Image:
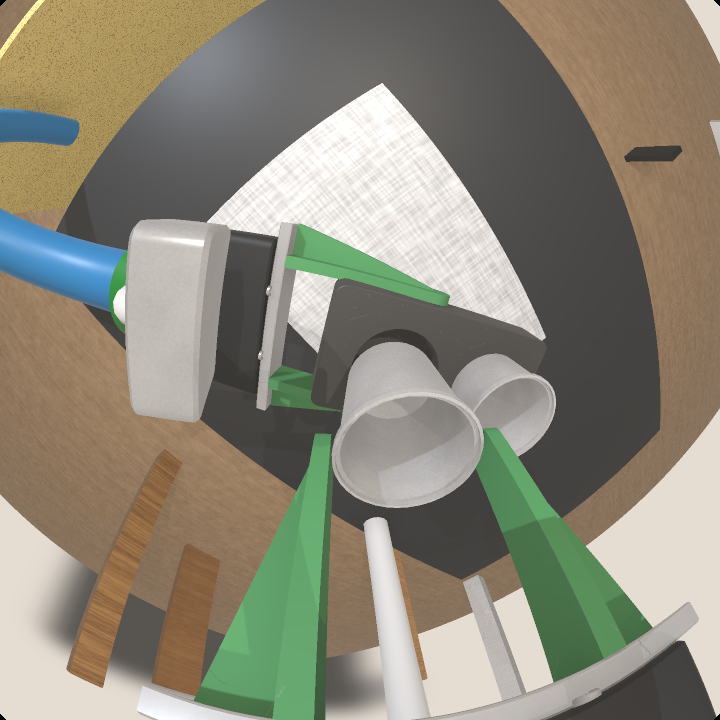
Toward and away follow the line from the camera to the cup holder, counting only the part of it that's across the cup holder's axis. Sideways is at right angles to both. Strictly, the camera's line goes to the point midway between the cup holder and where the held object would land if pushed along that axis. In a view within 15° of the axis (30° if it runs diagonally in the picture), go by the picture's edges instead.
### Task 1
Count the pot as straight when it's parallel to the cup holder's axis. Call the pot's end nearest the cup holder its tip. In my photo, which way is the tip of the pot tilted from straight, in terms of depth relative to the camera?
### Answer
Away from the camera
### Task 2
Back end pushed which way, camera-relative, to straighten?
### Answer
Away from the camera.
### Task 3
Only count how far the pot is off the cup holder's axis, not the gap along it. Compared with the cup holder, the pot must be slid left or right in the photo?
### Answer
Right
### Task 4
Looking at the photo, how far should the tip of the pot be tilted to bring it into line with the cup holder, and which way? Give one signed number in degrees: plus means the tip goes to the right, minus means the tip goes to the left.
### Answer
-3°
